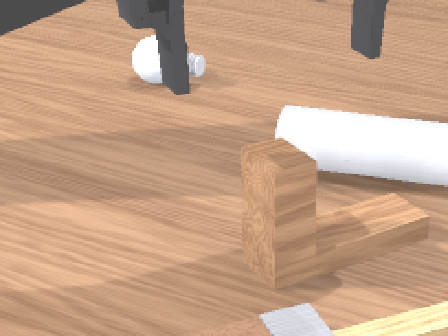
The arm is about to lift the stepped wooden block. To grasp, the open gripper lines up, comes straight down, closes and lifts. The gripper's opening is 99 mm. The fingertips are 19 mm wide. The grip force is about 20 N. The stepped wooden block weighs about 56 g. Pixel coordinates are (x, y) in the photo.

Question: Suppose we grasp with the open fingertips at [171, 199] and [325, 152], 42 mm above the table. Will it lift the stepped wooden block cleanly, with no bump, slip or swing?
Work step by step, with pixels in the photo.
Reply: Way in: clear.
Between the pads: nothing. They close 6 mm to the side of it.
Answer: No.
